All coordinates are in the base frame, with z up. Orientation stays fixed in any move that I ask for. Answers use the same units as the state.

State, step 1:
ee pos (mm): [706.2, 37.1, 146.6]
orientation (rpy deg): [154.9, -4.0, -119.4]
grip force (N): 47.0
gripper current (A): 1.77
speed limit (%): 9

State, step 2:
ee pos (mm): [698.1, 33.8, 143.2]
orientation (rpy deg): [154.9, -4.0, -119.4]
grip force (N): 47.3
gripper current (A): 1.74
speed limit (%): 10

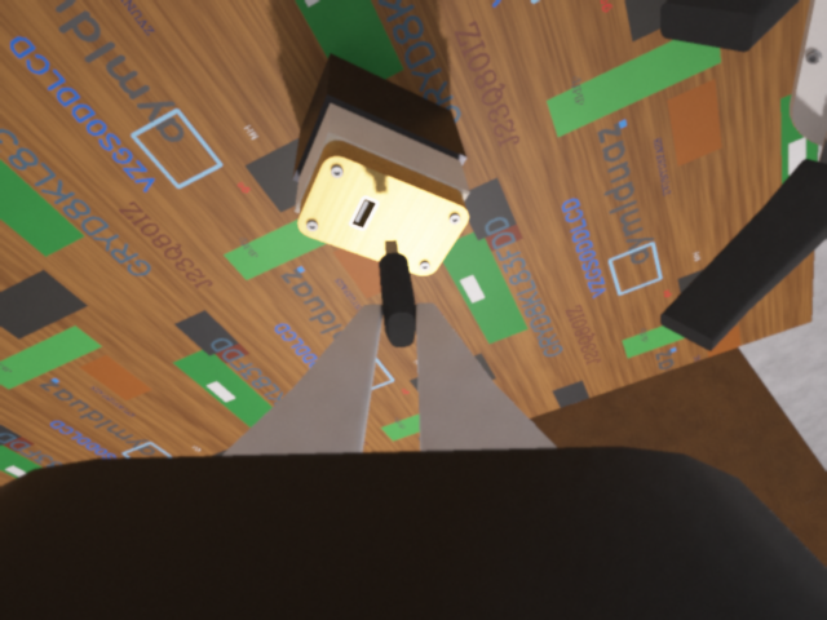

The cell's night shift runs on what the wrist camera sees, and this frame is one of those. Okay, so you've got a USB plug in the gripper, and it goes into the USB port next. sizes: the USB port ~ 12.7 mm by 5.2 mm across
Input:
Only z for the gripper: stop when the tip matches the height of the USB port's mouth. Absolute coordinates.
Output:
[698.1, 33.8, 120.4]
